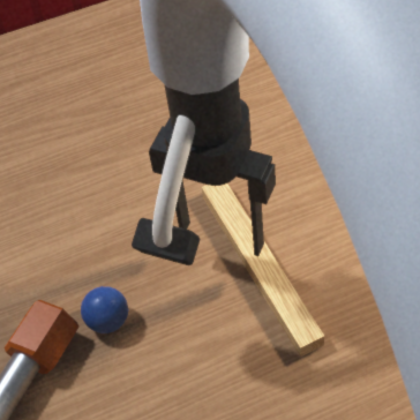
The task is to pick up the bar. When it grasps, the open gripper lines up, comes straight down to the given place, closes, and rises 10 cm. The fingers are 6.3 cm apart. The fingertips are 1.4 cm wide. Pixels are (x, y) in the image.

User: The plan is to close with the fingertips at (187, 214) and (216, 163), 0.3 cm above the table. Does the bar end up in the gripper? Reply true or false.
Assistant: false
